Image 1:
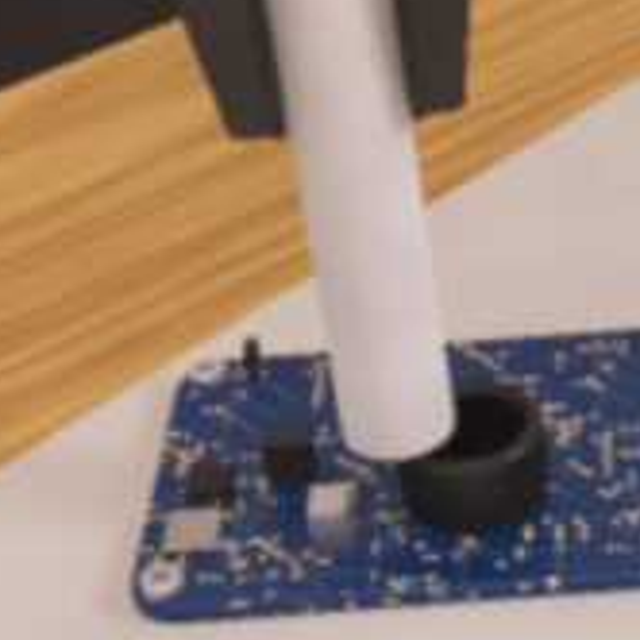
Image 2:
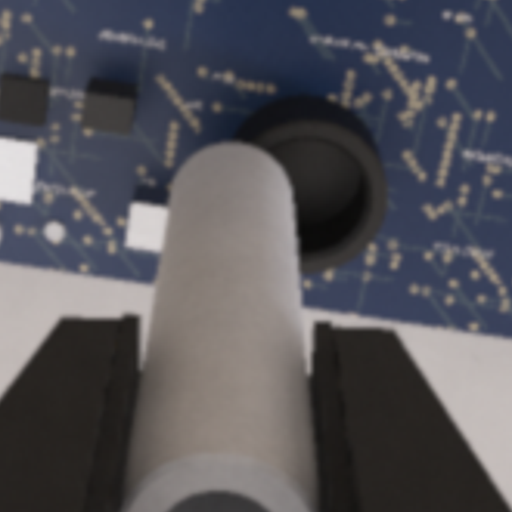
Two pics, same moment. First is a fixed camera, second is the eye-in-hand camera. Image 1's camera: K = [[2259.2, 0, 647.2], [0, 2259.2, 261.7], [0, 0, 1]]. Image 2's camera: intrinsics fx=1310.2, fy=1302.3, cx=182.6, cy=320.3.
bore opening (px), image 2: (305, 200)
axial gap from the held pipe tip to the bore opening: 1.5 mm
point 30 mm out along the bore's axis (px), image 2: (314, 286)
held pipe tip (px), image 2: (230, 201)
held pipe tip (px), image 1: (398, 425)

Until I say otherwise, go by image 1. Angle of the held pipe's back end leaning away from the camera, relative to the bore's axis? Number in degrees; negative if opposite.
1
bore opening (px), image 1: (467, 422)
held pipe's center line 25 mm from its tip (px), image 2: (228, 268)
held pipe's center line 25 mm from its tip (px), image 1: (376, 291)
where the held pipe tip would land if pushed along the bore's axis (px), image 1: (399, 432)
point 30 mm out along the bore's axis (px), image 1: (445, 263)
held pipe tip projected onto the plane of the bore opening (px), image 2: (231, 197)

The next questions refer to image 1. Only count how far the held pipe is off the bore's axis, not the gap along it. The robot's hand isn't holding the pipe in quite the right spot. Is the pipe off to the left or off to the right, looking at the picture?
It's off to the left.

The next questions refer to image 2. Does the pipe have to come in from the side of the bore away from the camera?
No
